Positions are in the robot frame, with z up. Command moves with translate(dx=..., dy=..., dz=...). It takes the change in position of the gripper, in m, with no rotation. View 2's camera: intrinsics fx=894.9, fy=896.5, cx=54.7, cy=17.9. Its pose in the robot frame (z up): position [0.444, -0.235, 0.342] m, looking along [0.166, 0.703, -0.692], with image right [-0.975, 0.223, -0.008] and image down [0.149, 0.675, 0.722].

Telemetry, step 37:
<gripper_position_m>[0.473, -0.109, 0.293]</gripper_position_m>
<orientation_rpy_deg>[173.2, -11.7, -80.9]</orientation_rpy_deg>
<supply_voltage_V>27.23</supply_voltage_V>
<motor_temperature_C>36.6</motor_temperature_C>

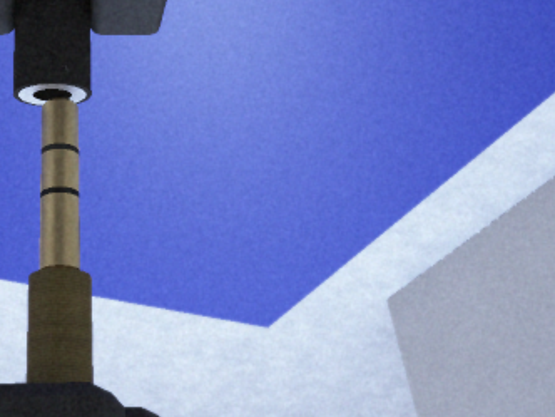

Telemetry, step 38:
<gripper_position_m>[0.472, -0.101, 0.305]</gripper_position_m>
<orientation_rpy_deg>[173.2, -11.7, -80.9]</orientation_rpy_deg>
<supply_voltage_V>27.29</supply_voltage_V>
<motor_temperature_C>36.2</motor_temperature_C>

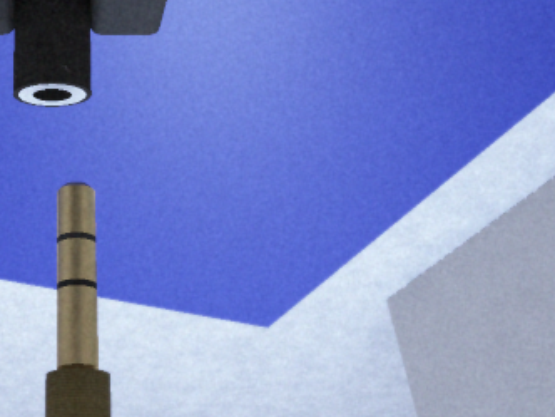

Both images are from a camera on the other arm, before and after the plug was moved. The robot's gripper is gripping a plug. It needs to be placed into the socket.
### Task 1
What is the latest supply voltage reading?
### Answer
27.29 V
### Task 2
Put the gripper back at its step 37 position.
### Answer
translate(dx=0.001, dy=-0.008, dz=-0.012)
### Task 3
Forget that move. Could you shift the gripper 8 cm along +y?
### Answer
translate(dx=0.000, dy=0.080, dz=0.000)
